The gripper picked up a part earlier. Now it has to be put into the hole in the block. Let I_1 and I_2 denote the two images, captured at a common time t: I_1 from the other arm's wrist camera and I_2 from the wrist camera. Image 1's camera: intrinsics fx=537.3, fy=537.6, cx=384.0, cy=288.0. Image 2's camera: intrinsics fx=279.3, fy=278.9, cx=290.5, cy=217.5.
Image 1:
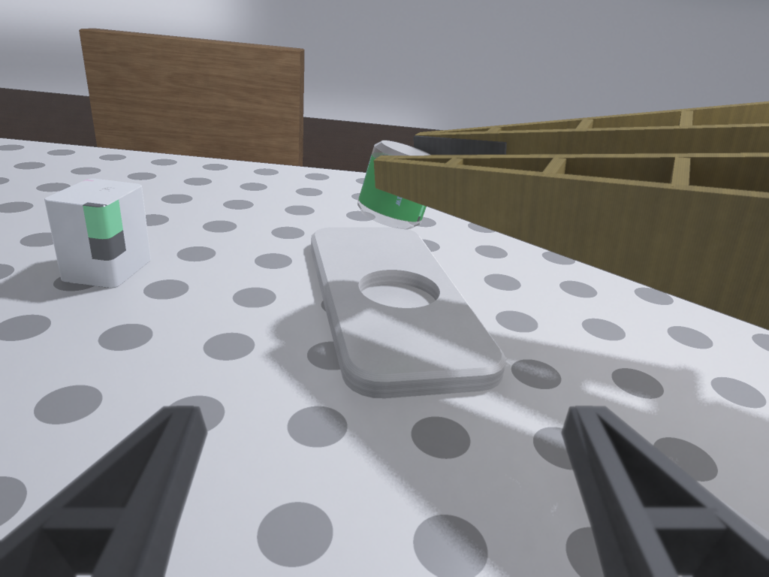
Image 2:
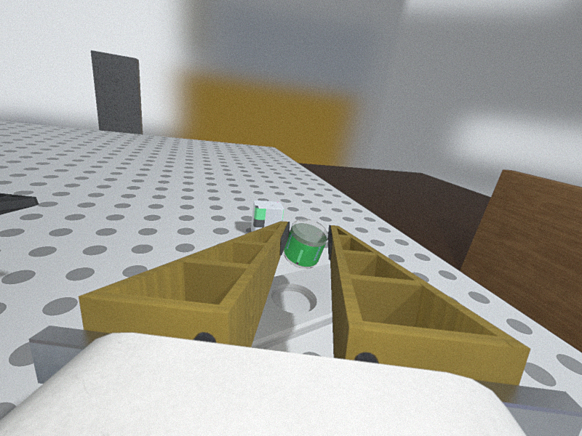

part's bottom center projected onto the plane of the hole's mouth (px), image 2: (294, 290)
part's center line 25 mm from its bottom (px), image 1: (408, 151)
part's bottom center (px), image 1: (387, 217)
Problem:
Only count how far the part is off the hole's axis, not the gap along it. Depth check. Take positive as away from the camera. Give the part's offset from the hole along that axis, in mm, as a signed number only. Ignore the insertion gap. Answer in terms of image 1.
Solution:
+2.3
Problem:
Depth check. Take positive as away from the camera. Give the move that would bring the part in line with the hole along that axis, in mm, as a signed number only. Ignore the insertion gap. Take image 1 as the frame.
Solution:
-2.3
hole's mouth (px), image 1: (399, 287)
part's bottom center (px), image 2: (300, 258)
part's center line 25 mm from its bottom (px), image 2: (311, 228)
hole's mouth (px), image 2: (294, 297)
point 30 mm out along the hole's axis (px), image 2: (300, 259)
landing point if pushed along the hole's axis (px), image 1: (381, 282)
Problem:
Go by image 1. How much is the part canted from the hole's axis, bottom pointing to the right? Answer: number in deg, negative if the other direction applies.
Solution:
-12
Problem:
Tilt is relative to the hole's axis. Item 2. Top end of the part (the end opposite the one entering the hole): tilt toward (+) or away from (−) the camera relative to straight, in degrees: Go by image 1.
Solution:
-4°
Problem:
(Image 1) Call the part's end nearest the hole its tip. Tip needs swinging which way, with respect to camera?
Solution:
Away from the camera.
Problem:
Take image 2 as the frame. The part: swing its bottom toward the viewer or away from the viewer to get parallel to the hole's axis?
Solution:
toward
